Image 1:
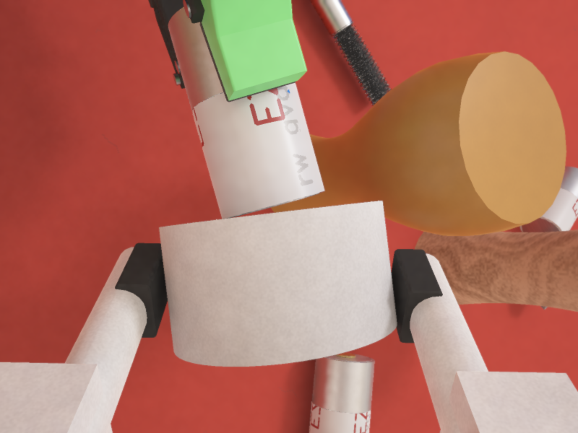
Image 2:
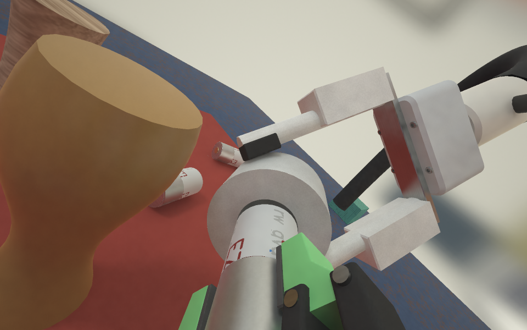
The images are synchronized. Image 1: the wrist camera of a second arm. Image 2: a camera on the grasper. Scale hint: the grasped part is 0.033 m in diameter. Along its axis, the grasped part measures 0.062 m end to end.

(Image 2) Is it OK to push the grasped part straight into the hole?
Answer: No. Tilt the grasped part's back end 7° left and 6° toward the camera, pivoting on its leading end. Then guide it straight in.
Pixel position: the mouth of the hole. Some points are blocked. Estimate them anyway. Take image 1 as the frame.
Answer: (274, 213)
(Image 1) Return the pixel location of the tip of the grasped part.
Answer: (273, 205)
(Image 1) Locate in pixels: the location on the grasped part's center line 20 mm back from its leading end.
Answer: (256, 143)
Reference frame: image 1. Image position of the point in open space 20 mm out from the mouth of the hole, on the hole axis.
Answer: (266, 150)
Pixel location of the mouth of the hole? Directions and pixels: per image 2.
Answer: (266, 227)
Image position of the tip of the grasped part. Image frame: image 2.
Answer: (266, 230)
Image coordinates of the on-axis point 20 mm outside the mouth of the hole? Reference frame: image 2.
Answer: (259, 251)
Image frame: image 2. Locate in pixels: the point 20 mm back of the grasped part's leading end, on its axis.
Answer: (263, 259)
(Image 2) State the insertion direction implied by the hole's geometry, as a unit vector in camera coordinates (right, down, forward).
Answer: [0.14, -0.26, 0.96]
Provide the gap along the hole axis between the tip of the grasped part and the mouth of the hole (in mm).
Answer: 2.5 mm
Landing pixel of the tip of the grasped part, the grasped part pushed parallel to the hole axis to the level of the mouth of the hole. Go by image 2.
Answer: (267, 227)
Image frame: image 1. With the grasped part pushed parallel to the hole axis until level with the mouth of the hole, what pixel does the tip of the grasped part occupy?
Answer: (274, 213)
